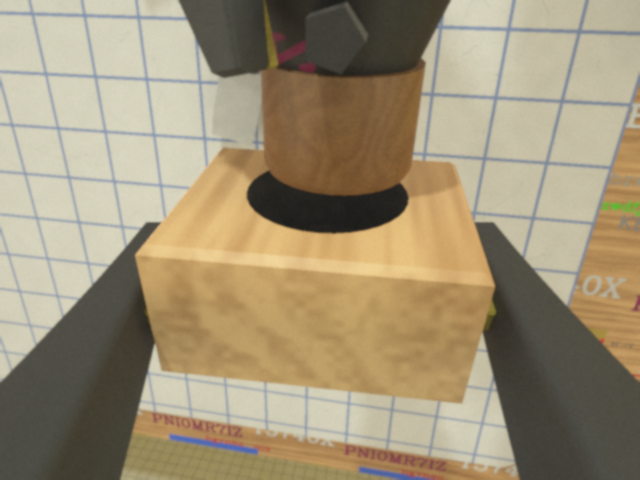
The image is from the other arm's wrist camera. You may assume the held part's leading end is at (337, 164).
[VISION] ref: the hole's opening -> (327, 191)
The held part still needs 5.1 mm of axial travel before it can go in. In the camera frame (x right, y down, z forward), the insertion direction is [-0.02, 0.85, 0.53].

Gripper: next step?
Shift the held part 1.8 mm to the left and 2.8 mm nearer to the camera. Then guide it straight in.
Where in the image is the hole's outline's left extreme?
(247, 188)
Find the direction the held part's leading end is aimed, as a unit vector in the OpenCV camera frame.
[-0.03, 0.85, 0.53]
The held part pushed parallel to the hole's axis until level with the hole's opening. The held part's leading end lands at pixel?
(336, 186)
